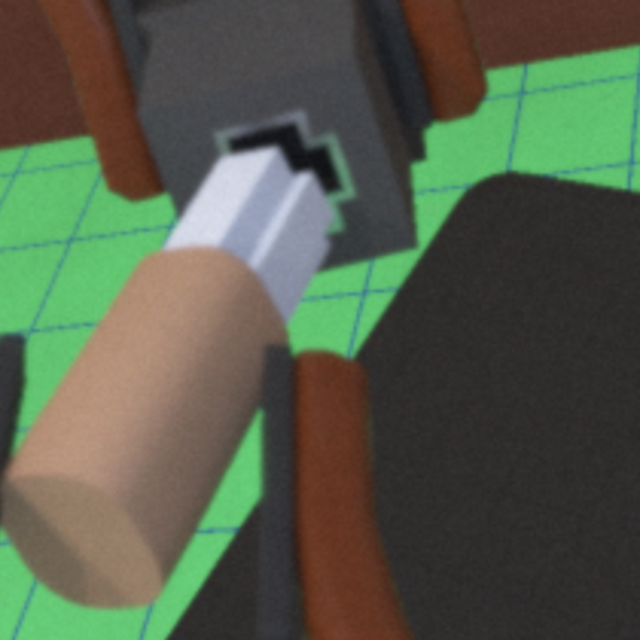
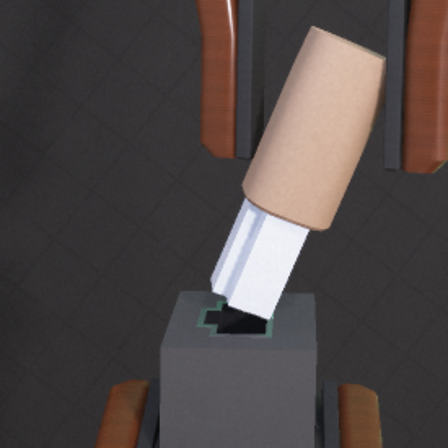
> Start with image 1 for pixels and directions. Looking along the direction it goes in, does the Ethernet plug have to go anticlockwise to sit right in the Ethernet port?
No

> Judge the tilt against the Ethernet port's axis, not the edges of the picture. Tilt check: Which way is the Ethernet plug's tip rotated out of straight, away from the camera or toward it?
The tip is rotated 8.8° toward the camera.

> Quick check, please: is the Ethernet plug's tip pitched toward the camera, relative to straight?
Yes

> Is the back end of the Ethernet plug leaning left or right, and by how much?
Left, 20.2°
